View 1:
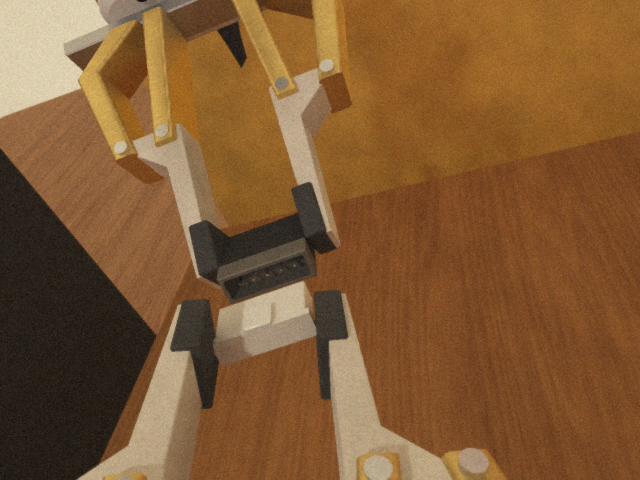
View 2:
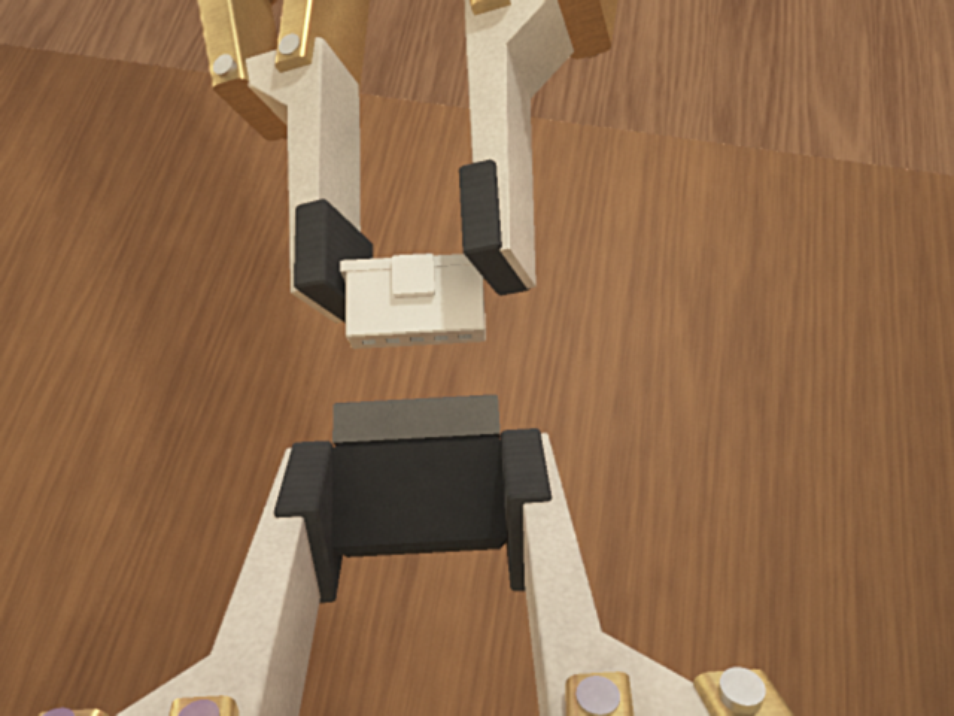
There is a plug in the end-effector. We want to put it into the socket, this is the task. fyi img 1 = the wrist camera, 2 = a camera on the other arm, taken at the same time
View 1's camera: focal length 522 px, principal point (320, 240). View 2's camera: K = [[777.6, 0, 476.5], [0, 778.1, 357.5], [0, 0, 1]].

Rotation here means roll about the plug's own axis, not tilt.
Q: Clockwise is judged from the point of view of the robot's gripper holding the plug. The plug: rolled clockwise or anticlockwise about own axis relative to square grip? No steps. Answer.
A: anticlockwise

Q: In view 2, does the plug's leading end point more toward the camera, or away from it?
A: toward
